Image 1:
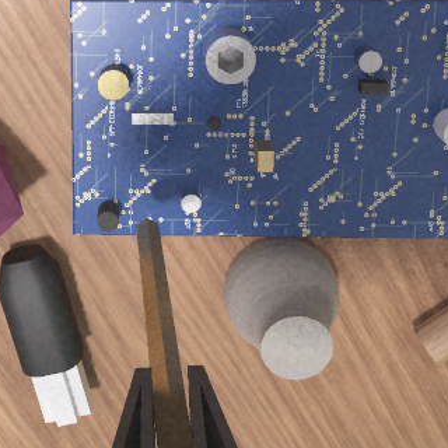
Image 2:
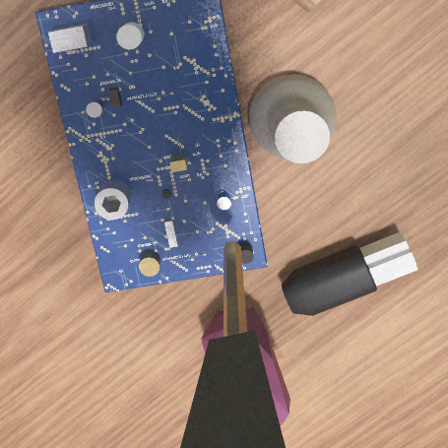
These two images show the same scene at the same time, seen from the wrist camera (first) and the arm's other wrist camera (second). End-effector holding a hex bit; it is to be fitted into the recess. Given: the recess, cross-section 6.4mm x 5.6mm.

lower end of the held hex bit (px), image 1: (147, 229)
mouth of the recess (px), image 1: (230, 60)
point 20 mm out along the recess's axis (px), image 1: (241, 87)
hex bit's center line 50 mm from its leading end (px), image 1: (165, 371)
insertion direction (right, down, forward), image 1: [0.02, -0.24, 0.97]
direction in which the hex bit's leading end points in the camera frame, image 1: [-0.03, -0.24, 0.97]
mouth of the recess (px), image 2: (111, 204)
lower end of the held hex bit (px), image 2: (232, 248)
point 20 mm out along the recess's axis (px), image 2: (99, 232)
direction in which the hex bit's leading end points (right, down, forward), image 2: [0.03, -0.19, 0.98]
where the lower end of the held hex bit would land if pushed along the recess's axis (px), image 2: (231, 236)
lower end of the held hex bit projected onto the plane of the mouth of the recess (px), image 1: (147, 212)

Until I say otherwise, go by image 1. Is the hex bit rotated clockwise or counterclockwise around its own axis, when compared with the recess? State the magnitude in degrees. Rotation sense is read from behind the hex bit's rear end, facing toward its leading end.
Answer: counterclockwise, 4°

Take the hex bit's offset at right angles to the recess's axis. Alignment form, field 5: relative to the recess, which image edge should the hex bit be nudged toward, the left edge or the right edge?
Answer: Right edge

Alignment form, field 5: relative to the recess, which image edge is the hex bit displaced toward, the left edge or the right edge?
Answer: Left edge

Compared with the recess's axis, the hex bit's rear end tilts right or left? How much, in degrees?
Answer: right, 3°

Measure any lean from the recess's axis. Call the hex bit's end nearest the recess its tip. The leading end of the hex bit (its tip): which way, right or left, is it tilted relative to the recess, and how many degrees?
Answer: Left, 3°

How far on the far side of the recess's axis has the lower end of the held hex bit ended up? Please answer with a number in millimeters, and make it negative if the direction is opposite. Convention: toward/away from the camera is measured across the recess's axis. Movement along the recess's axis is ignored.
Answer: 32.7

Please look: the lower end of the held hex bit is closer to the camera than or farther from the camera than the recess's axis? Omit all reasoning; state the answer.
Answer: farther

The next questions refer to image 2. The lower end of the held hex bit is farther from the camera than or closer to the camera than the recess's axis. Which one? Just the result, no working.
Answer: farther

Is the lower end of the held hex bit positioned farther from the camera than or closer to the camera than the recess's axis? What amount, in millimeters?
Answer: farther, 4.5 mm
